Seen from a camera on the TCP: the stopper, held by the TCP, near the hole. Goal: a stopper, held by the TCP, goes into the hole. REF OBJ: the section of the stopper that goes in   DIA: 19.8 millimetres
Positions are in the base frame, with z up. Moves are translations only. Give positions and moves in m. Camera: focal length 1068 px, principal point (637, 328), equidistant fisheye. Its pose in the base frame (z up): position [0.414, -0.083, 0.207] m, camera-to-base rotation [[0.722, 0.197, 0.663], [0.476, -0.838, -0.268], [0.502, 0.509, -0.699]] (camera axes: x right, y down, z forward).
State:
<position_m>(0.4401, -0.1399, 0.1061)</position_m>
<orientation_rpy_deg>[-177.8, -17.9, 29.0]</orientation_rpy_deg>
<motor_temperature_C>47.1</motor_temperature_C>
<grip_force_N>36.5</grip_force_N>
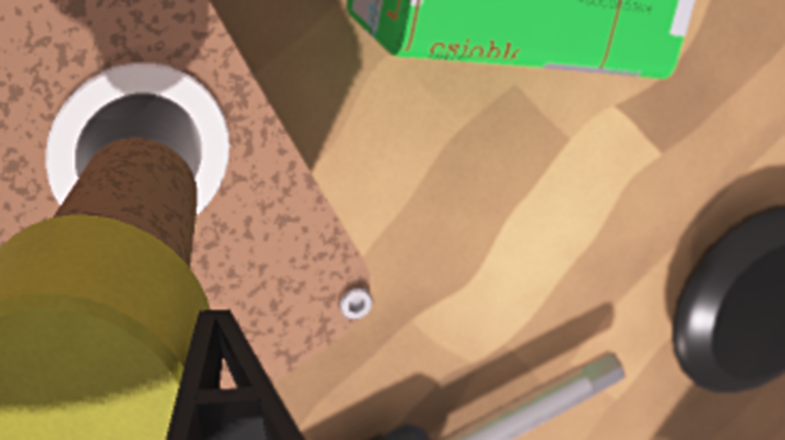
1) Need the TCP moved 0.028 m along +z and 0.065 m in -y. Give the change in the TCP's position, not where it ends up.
(0.0000, -0.0650, 0.0280)
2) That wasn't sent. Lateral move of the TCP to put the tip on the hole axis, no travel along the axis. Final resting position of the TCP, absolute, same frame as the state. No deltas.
(0.4439, -0.1430, 0.1061)
